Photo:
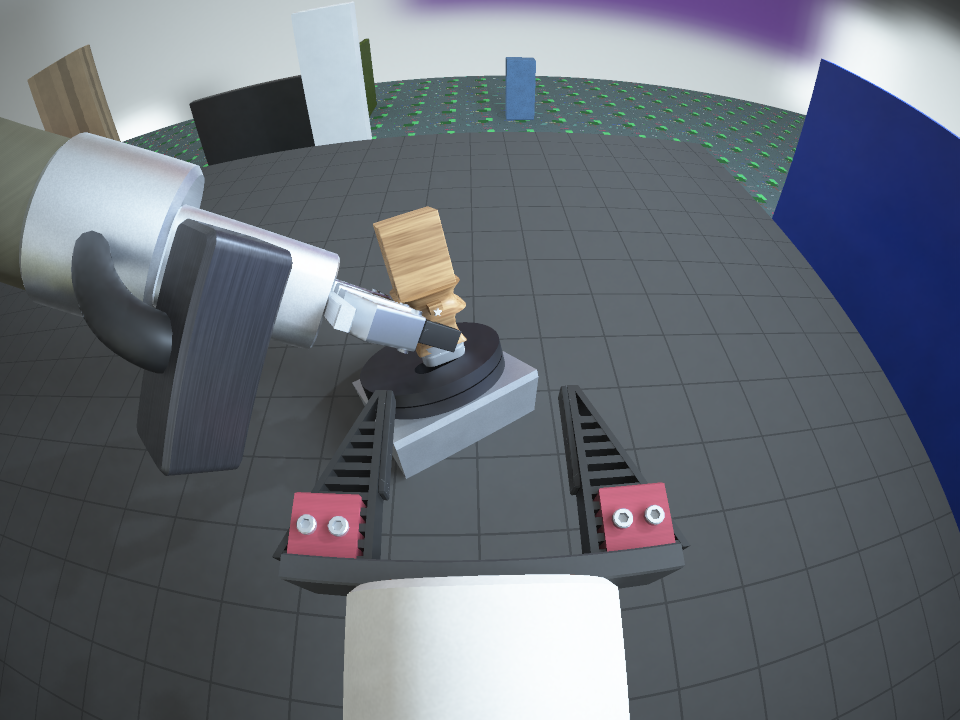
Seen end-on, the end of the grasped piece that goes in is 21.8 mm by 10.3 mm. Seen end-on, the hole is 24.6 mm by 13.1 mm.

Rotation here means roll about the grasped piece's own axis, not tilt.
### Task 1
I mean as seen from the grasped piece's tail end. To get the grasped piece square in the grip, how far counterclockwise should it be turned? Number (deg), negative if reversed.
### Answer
9.6

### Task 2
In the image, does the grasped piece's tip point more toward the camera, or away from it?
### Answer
Away
